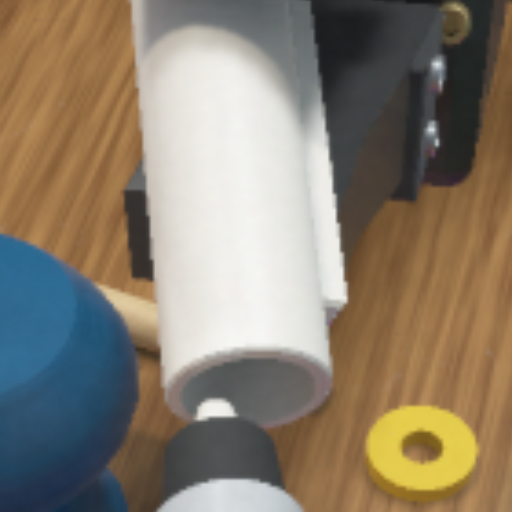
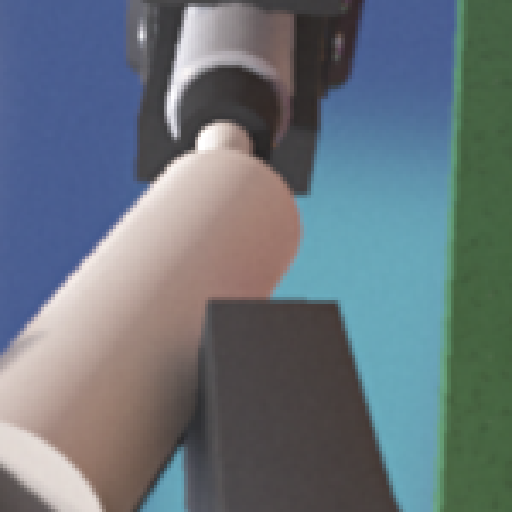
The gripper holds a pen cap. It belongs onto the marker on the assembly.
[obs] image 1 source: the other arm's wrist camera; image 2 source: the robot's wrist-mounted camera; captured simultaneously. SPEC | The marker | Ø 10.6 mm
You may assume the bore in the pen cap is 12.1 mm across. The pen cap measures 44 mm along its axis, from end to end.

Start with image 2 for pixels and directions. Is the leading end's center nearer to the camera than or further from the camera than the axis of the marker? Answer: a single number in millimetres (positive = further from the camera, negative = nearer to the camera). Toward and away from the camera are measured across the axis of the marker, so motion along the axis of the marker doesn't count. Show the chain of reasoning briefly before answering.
Image 2: leading end at [227, 219], marker at [220, 172]
Image 1: leading end at [249, 393], marker at [215, 413]
Let g be the gap along the axis, d the offset away from image 2's camera, and s the offset to the right in image 2
s ≈ 1.2 mm
In image 2 it looks 4.3 mm out along the axis: 0.48 g + 0.88 d - 0.01 s = 4.3
In image 1 it looks 1.4 mm out along the axis: 0.71 g - 0.03 d - 0.71 s = 1.4
Solving: g = 3.3 mm, d = 3.1 mm
Answer: 3.1
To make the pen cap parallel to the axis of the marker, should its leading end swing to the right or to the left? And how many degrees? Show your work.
Leading end at [227, 219]
30 mm back along its center line: [93, 396]
If it were straight, that would be at [205, 420]
The difference has a component of 115.2 px to the left
At about 12.8 px/mm, that's 115.2 / 12.8 = 9.0 mm
Its rear end leans asin(9.0 / 30) = 17° that way, so its leading end points to the right
Answer: Left, 17°
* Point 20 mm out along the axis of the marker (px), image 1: [198, 258]
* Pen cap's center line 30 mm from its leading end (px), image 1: [219, 102]
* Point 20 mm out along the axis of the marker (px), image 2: [206, 288]
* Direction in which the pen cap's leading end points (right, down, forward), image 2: [0.44, -0.60, 0.67]
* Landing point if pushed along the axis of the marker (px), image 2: [229, 203]
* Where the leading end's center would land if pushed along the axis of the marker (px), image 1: [252, 420]
